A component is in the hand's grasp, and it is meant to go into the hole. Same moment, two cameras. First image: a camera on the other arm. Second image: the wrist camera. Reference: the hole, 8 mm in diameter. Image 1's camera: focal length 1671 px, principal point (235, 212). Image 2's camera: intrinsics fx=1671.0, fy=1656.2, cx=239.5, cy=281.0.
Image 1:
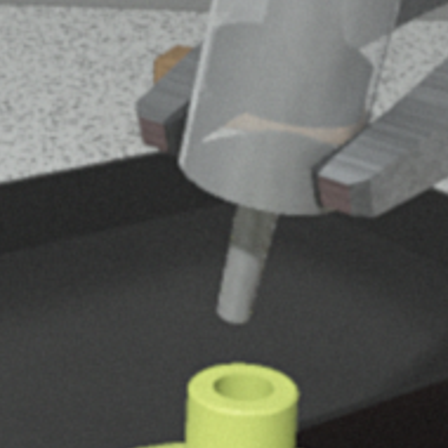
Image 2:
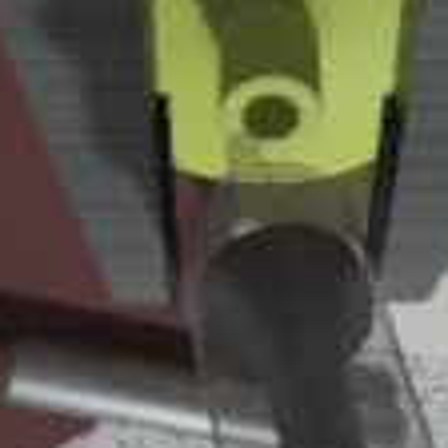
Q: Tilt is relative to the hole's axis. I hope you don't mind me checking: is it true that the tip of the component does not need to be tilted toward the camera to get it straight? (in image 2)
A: No
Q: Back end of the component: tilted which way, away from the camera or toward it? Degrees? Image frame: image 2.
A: Toward the camera, 3°
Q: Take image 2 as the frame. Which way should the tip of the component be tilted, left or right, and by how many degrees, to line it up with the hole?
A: Right, 9 degrees
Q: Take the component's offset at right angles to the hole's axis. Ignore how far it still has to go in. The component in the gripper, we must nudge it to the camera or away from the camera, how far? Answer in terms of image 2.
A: Away from the camera, 2.0 mm.
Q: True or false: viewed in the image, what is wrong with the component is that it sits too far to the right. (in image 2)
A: False
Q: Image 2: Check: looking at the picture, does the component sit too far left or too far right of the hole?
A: Too far left
